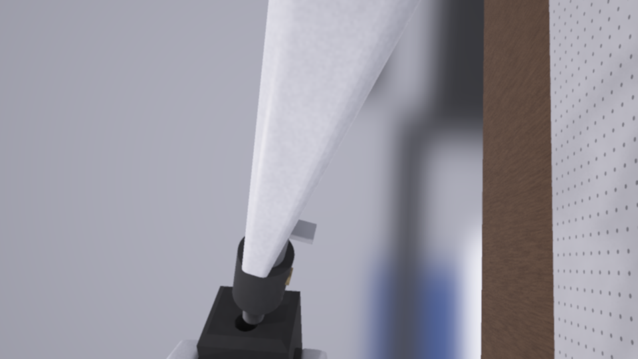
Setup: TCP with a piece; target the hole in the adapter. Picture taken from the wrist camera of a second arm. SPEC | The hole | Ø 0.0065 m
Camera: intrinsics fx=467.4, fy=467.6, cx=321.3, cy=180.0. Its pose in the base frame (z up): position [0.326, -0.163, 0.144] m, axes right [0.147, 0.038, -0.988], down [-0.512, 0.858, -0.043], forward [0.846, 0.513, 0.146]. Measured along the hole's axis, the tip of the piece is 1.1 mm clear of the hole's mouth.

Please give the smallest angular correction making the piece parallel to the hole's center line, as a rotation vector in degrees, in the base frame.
[-14, -1, 14]
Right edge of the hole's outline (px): (259, 319)

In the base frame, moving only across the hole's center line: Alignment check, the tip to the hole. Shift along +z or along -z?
+z
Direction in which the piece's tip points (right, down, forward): [-0.20, 0.67, 0.72]
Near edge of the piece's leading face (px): (254, 324)

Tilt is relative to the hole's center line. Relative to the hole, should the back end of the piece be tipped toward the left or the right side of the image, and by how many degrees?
Toward the left side, 8 degrees

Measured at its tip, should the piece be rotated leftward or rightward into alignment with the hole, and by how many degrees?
Rightward, 8°
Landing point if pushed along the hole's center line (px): (253, 317)
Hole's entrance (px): (246, 321)

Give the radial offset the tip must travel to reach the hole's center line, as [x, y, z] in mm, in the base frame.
[-1.7, -0.1, 1.4]
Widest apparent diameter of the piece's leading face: 22 px
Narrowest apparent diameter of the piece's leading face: 20 px
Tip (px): (253, 314)
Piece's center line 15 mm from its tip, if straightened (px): (248, 272)

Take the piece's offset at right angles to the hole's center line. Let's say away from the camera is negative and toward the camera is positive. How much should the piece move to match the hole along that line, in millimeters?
+1.0 mm

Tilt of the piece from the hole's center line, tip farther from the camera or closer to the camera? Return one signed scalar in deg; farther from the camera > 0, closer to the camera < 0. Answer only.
18

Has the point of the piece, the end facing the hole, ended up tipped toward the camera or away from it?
Away from it
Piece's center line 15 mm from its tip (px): (259, 286)

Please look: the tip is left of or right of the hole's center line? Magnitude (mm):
Right, 1.9 mm

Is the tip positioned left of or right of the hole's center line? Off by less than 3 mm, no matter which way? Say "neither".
neither
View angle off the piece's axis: 27°
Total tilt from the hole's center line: 20°
